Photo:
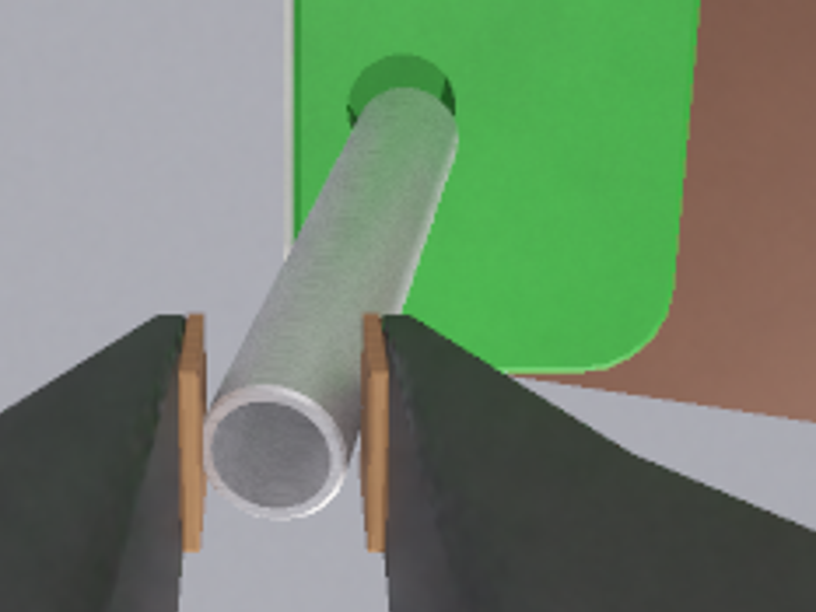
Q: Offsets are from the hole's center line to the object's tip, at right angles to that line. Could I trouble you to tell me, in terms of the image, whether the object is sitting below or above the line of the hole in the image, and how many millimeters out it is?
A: Below, 1.1 mm
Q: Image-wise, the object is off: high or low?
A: Low
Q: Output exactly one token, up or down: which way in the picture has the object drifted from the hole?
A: down
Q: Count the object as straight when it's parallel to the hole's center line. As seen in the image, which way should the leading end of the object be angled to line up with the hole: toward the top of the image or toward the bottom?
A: bottom
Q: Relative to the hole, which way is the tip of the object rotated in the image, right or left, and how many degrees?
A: Right, 12 degrees
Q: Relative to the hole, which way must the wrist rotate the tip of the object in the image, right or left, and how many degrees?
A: Left, 12 degrees
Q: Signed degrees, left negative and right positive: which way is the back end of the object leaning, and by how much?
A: -12°
